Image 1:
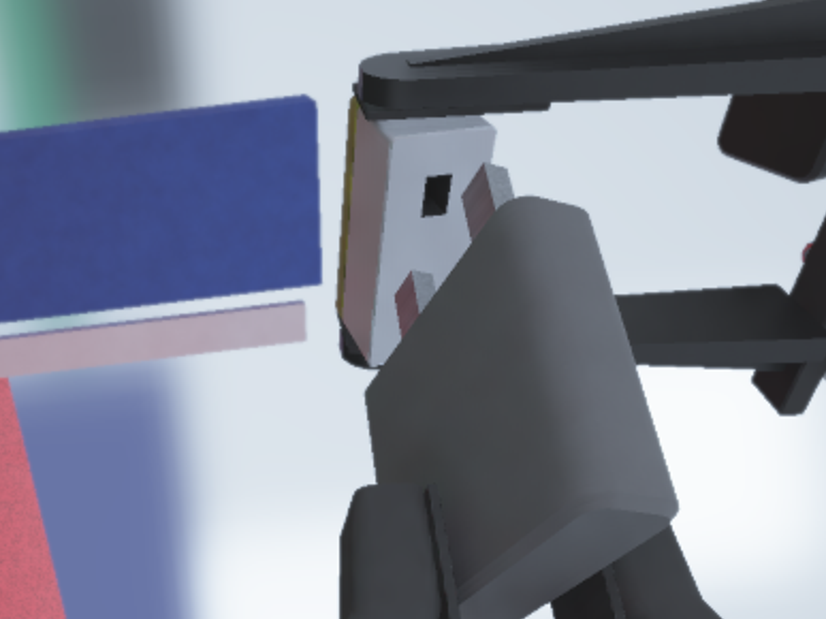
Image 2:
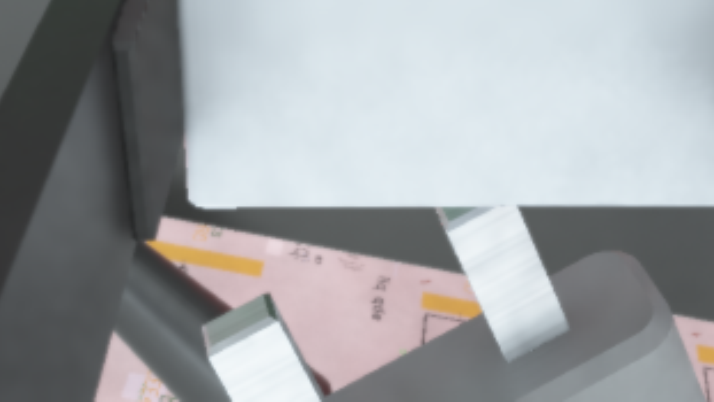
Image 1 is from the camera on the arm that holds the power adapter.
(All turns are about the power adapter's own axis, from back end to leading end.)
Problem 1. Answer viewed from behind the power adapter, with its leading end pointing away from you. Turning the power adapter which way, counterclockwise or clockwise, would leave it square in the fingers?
Counterclockwise

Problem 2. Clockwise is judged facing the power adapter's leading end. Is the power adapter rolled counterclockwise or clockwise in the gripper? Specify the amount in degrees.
Counterclockwise, 16°

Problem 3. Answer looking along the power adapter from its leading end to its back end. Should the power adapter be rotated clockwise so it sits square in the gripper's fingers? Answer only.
Yes

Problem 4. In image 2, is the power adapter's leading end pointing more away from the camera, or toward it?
Toward
